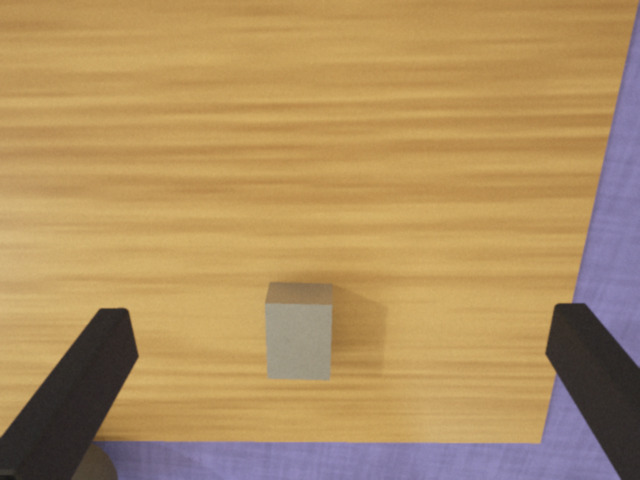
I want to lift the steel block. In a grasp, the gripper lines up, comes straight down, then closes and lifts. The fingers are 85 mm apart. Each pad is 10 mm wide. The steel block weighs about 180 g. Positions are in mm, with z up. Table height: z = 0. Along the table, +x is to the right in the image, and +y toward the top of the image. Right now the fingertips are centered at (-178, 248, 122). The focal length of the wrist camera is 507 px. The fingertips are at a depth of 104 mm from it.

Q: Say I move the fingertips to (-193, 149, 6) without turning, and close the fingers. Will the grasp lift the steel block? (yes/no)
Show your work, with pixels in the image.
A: Open fingertips: (218, 358) and (389, 357)
Their height above the table: 6 mm
Way in: clear.
The fingers overlap it by 13 mm from their tips.
Width at the pads: 29 mm
Once gripped, the pads press on it head-on.
Weight: about 180 g
Center of mass: (299, 331), 19 mm horizontally from the middle of where it's gripped
The pads can hold that.
Answer: yes

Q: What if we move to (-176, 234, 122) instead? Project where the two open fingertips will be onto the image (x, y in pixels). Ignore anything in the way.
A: (154, 384) and (547, 382)

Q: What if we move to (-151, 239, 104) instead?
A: (273, 320) and (622, 317)
